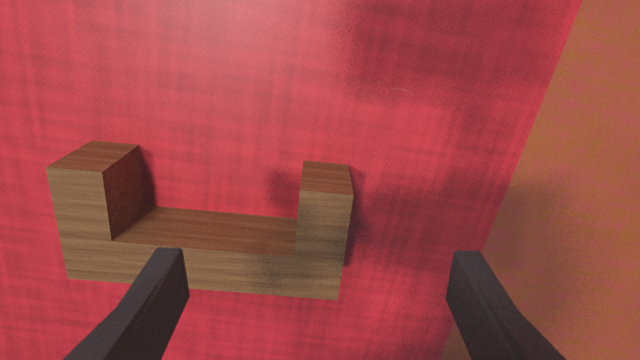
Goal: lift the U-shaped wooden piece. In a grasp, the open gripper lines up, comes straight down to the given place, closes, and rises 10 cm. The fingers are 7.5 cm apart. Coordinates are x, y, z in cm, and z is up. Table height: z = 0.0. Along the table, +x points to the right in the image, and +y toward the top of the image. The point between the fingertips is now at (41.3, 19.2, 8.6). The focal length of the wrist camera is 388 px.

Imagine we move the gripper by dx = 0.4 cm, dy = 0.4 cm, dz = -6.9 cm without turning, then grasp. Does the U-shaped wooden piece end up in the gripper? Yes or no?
Yes

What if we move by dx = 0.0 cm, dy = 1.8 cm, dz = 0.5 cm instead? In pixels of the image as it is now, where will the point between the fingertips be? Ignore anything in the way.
(317, 227)

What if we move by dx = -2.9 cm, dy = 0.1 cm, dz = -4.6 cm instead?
(244, 198)

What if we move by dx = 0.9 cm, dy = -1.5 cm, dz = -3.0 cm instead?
(343, 256)

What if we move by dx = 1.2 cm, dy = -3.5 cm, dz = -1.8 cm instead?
(350, 321)

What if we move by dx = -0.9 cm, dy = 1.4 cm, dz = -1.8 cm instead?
(288, 201)
